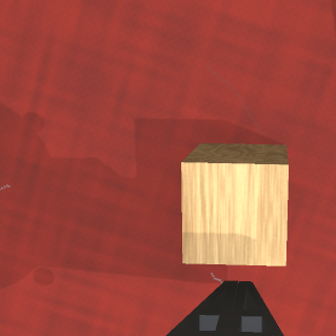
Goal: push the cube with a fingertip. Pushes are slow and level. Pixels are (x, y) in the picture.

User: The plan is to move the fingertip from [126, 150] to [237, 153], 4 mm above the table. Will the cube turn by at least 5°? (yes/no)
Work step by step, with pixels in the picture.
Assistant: In the picture, it goes mostly right.
The center of mass is at [239, 198]. Projected to the push's height, it's at [241, 189].
The push's line passes above the center of mass.
Pushing right, above the center of mass, turns it clockwise.
Answer: yes
